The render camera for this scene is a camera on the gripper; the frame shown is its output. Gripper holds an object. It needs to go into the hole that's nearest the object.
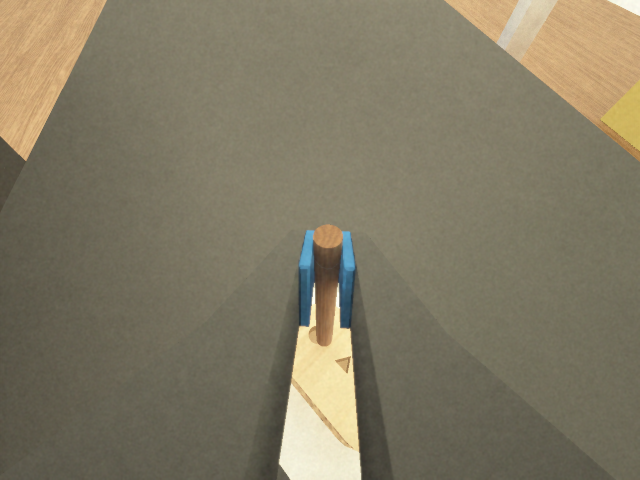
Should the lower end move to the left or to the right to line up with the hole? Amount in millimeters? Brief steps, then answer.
Lower end at (324, 338), hole at (317, 334)
Gap along the axis ≈ 0.5 mm
Pushed straight in, it lands at (324, 338)
Its miss has a component of 6.7 px to the right
Scale that way ≈ 2.5 px/mm
Offset = 6.7 / 2.5 = 2.7 mm
Answer: 2.7 mm left
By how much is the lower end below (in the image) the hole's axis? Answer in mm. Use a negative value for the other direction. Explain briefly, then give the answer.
Lower end at (324, 338), hole at (317, 334)
Gap along the axis ≈ 0.5 mm
Pushed straight in, it lands at (324, 338)
Its miss has a component of 4.1 px toward the bottom of the picture
Scale that way ≈ 2.57 px/mm
Offset = 4.1 / 2.57 = 1.6 mm
Answer: +1.6
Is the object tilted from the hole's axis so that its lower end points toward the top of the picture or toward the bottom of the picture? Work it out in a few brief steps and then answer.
Lower end at (324, 338)
50 mm back along its center line: (326, 273)
If it were straight, that would be at (340, 286)
The difference has a component of 12.9 px toward the top of the picture
At about 3.64 px/mm, that's 12.9 / 3.64 = 3.5 mm
Its tail end leans asin(3.5 / 50) = 4° that way, so its lower end points toward the bottom of the picture
Answer: Down
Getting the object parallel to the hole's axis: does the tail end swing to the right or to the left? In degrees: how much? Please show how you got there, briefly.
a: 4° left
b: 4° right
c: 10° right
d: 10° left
Lower end at (324, 338)
50 mm back along its center line: (326, 273)
If it were straight, that would be at (340, 286)
The difference has a component of 13.7 px to the left
At about 3.96 px/mm, that's 13.7 / 3.96 = 3.5 mm
Its tail end leans asin(3.5 / 50) = 4° that way, so its lower end points to the right
Answer: b
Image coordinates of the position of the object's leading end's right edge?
(332, 338)
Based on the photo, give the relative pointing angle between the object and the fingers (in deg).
62
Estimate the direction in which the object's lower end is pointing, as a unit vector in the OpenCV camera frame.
[0.01, 0.61, 0.79]
